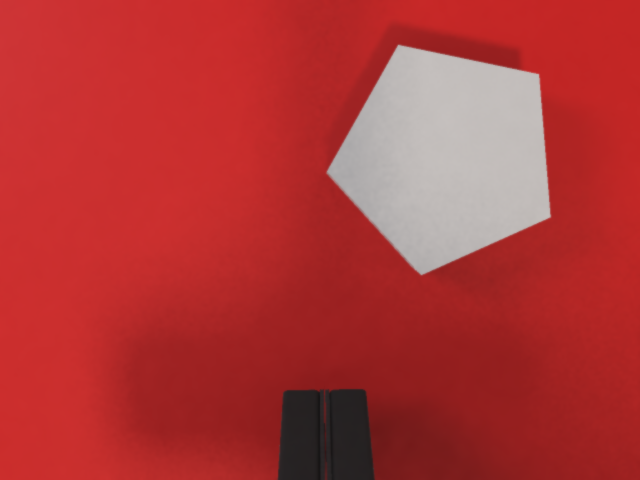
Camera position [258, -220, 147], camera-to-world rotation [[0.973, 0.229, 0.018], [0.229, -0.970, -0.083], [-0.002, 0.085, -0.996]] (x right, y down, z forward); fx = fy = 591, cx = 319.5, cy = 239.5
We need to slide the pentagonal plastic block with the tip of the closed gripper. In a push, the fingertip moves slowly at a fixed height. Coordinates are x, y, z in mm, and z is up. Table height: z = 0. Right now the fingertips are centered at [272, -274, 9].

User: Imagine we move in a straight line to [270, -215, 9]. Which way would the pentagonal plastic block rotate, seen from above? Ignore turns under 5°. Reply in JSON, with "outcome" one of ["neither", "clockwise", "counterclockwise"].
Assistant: {"outcome": "clockwise"}
